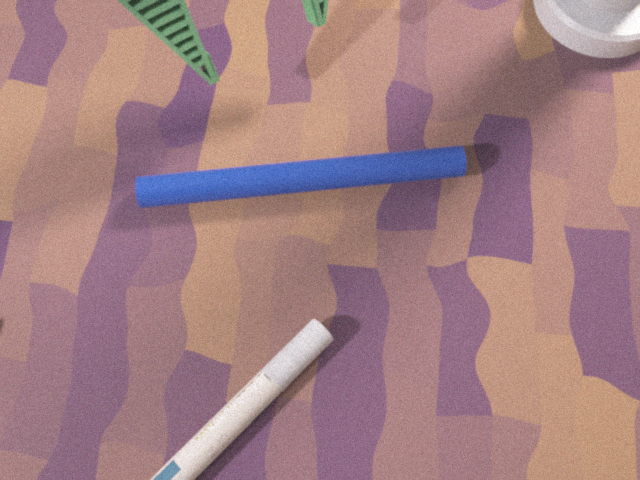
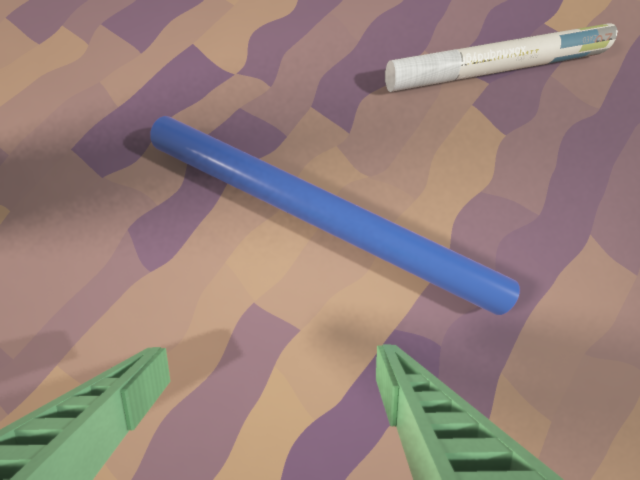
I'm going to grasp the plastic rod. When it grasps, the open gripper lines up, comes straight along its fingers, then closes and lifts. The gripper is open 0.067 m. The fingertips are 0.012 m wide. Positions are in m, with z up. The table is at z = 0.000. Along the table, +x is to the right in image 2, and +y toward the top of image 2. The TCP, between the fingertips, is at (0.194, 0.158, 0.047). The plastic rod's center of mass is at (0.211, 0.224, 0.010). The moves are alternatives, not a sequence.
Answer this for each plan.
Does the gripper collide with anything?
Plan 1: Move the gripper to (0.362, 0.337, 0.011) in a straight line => Yes.
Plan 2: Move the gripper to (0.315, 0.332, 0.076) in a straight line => No.
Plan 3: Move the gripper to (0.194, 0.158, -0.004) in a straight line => Yes.
